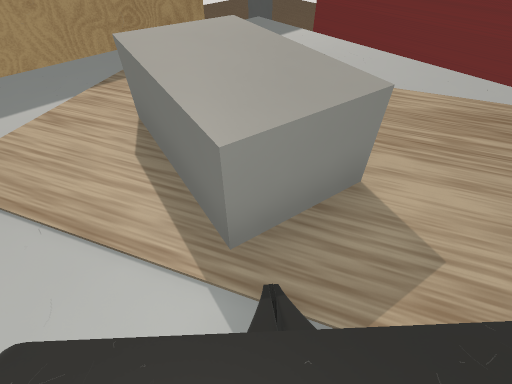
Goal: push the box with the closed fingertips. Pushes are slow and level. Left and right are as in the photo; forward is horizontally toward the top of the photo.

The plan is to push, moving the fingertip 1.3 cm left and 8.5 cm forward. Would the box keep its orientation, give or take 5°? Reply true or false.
true
